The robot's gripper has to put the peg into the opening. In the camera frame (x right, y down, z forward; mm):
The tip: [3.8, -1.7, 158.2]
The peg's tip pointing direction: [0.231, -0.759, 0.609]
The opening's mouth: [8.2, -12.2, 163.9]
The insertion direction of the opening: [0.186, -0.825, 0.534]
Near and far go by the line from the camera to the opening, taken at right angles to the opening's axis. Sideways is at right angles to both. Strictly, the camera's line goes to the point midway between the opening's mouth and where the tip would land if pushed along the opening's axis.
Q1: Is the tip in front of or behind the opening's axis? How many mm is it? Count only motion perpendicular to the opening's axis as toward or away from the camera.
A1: Behind, 1.2 mm

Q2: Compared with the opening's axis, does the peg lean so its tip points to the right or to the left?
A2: Right

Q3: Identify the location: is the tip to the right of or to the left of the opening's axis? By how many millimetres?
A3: Left, 2.0 mm

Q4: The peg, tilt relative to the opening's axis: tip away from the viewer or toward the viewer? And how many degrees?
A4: Away, 5°
